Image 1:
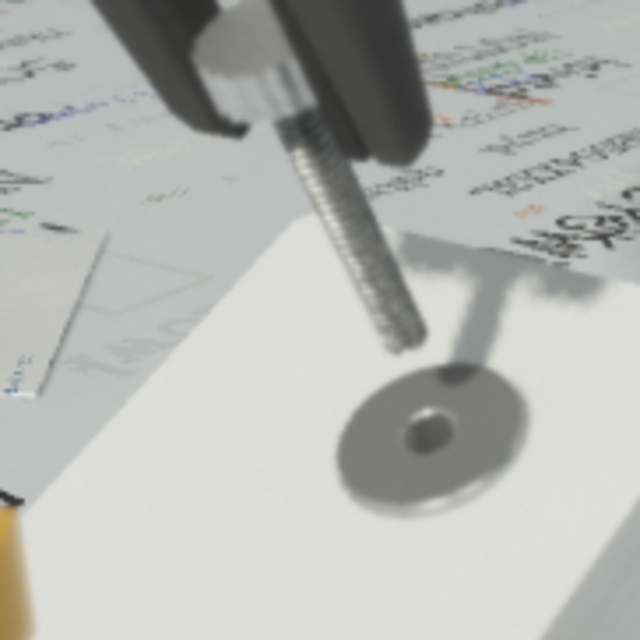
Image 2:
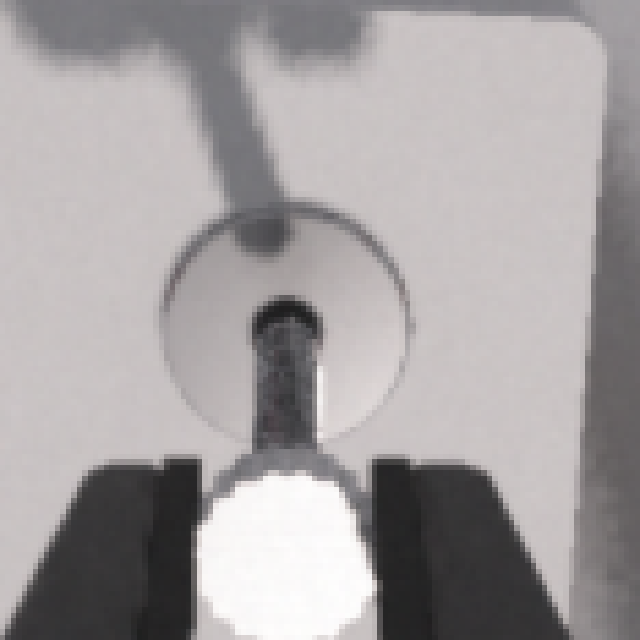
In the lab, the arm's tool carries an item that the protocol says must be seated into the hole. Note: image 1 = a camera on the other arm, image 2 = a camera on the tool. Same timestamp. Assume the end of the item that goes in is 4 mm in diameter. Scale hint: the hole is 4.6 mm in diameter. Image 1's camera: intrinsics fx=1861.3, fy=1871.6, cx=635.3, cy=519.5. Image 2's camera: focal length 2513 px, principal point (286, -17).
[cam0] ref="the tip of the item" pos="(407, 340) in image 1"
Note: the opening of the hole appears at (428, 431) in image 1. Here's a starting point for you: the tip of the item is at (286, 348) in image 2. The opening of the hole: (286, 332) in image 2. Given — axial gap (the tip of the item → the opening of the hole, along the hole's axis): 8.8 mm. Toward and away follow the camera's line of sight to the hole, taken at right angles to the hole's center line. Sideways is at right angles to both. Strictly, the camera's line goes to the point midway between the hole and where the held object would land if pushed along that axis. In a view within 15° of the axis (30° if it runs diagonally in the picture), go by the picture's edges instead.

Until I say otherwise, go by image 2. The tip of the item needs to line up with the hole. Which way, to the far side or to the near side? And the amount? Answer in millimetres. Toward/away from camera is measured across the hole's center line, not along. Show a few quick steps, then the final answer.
Image 2: tip at (286, 348), hole at (286, 332)
Image 1: tip at (407, 340), hole at (428, 431)
Let g be the gap along the axis, d the offset away from image 2's camera, and s the offset to the right in image 2
s ≈ 0.1 mm
In image 2 it looks 1.0 mm out along the axis: 0.31 g + 0.95 d = 1.0
In image 1 it looks 7.3 mm out along the axis: 0.75 g - 0.41 d - 0.52 s = 7.3
Solving: g = 8.8 mm, d = -1.8 mm
Answer: 1.8 mm to the far side

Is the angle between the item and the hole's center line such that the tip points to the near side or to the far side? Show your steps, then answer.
If it were straight, the item would be seen about 19° from end-on
It's seen about 21° from end-on
Its back end leans 21 - 19 = 2° to the far side, so its tip points to the near side
Answer: Near side
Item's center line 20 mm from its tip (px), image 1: (314, 148)
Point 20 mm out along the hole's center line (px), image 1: (345, 249)
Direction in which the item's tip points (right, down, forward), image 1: [0.24, 0.62, 0.75]
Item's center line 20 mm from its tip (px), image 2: (286, 478)
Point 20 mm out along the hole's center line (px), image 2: (282, 439)
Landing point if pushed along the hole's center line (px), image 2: (287, 306)
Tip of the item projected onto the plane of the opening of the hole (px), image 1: (440, 416)
